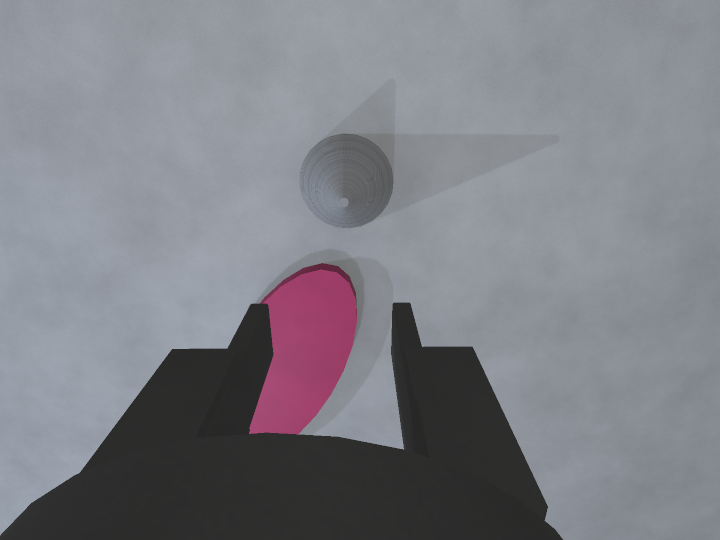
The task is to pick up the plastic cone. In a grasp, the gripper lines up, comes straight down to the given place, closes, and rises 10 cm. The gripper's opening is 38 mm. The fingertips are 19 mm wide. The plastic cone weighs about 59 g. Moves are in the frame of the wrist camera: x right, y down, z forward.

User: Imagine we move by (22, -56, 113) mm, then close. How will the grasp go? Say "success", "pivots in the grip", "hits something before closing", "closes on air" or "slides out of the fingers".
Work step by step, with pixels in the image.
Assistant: Open fingertips: (350, 206) and (413, 206)
Their height above the table: 38 mm
Way in: a finger hits the plastic cone at (340, 205).
Answer: hits something before closing

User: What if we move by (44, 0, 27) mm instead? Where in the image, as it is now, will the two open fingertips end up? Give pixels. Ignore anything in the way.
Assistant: (402, 318) and (501, 317)
